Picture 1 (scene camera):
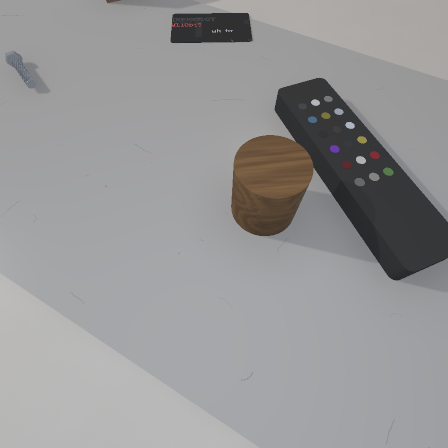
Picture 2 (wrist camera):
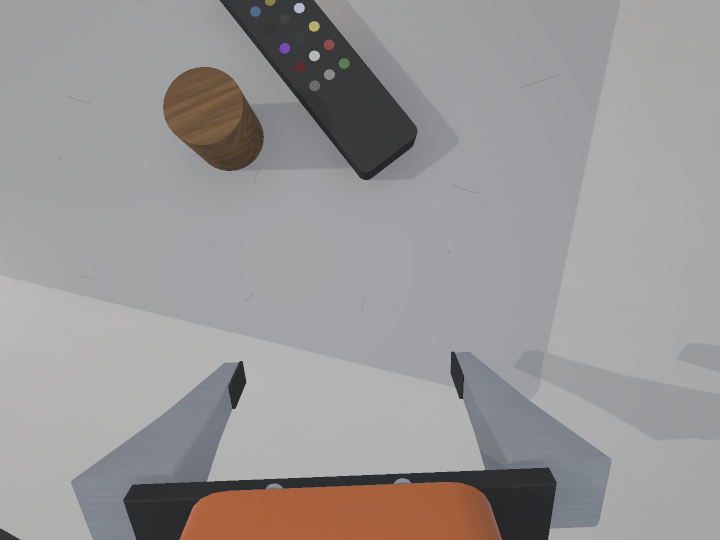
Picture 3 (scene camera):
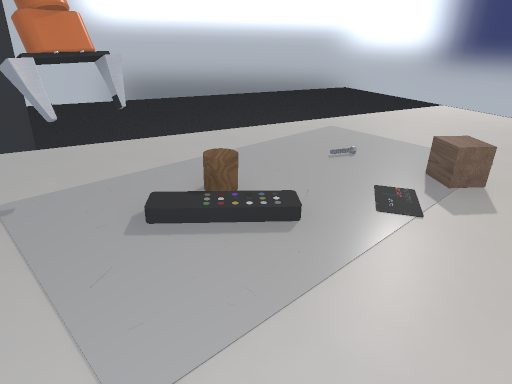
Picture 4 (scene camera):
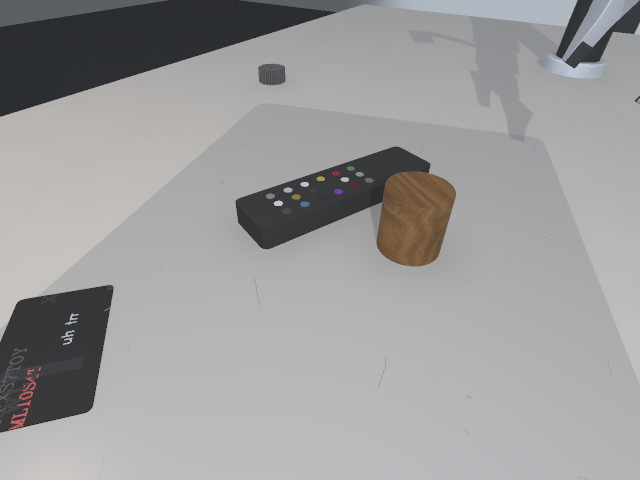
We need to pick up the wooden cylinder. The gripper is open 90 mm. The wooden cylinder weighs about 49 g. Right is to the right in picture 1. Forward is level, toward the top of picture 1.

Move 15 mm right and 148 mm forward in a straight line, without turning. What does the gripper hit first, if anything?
Nothing
